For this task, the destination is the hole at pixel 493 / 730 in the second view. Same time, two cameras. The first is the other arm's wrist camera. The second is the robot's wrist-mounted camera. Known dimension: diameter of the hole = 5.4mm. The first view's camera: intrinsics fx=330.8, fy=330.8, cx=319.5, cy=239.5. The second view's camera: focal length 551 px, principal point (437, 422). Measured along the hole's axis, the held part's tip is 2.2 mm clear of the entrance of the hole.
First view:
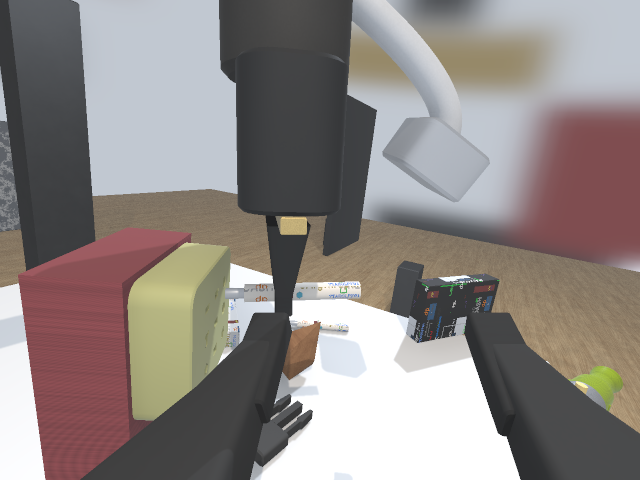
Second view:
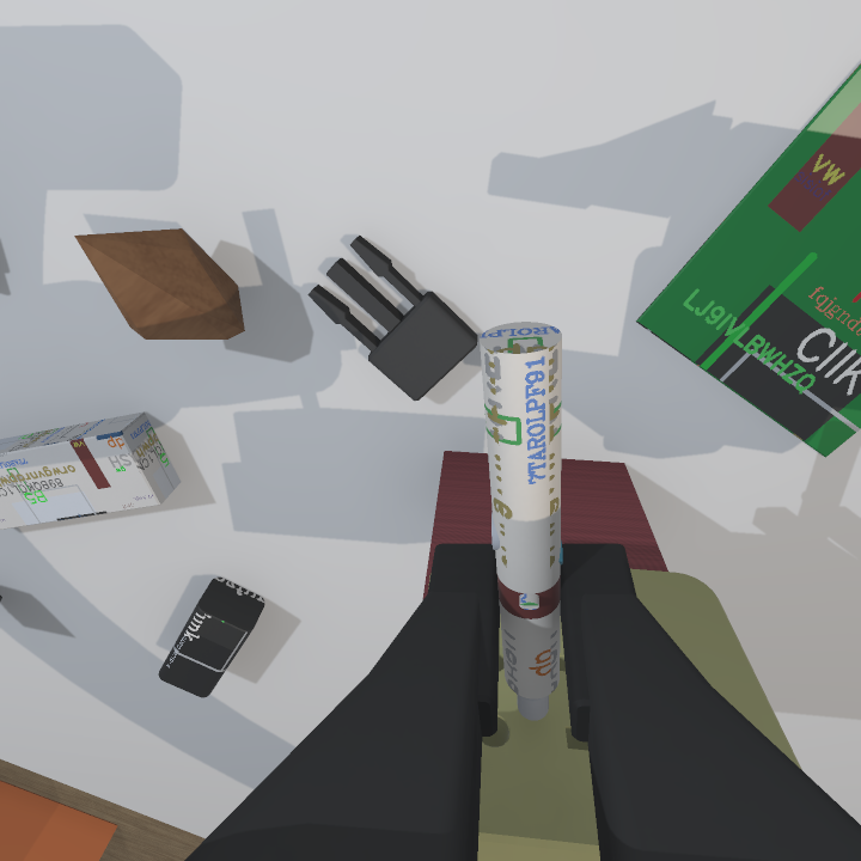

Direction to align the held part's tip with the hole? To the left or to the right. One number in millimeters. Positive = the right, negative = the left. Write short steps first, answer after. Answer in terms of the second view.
Tip at (533, 706), hole at (493, 730)
Gap along the axis ≈ 2.2 mm
Pushed straight in, it lands at (531, 714)
Its miss has a component of 36.1 px to the right
Scale that way ≈ 6.1 px/mm
Offset = 36.1 / 6.1 = 5.9 mm
So: -5.9
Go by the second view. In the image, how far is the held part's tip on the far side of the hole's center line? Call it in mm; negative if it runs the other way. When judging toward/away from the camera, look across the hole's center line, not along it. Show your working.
The second view: tip at (533, 706), hole at (493, 730)
The first view: tip at (225, 293), hole at (224, 281)
Let g be the gap along the axis, d the offset away from the second view's camera, and s the offset to the right in the second view
s ≈ 5.9 mm
In the second view it looks 4.7 mm out along the axis: 0.55 g + 0.83 d - 0.04 s = 4.7
In the first view it looks 1.2 mm out along the axis: 0.98 g + 0.05 d - 0.19 s = 1.2
Solving: g = 2.1 mm, d = 4.5 mm
So: 4.5
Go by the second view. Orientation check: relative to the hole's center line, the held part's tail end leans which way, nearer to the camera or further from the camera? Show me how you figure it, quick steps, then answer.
Tip at (533, 706)
50 mm back along its center line: (524, 465)
If it were straight, that would be at (576, 452)
The difference has a component of 16.3 px nearer to the camera
At about 4.09 px/mm, that's 16.3 / 4.09 = 4.0 mm
Its tail end leans asin(4.0 / 50) = 5° that way, so its tip points further from the camera
So: Nearer
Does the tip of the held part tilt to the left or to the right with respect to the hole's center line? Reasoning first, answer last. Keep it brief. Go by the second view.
Tip at (533, 706)
50 mm back along its center line: (524, 465)
If it were straight, that would be at (576, 452)
The difference has a component of 49.5 px to the left
At about 8.2 px/mm, that's 49.5 / 8.2 = 6.0 mm
Its tail end leans asin(6.0 / 50) = 7° that way, so its tip points to the right
So: Right
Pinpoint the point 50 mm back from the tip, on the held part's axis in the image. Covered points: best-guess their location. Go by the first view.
(326, 290)
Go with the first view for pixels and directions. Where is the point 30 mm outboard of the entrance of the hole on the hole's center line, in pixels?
(284, 286)
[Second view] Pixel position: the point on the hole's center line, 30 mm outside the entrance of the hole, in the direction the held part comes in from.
(509, 597)
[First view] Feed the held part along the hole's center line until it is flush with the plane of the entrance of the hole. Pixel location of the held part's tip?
(220, 293)
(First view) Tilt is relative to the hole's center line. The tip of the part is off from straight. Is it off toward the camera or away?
toward
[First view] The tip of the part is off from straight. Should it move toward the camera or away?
away
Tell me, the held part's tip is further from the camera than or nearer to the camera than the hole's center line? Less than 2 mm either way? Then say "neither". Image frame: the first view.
Nearer
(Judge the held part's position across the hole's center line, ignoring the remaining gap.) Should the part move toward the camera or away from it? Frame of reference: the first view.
away
